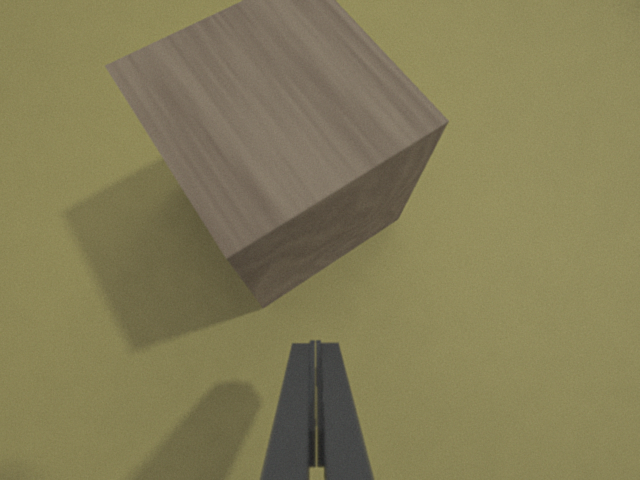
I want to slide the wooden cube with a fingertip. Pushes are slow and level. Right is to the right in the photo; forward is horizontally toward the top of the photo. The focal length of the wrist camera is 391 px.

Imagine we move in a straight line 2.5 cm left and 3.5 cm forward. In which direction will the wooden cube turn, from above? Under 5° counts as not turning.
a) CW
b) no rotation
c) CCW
a

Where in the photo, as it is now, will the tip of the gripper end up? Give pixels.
(227, 229)

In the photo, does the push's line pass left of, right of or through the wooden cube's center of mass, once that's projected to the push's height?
Left of it
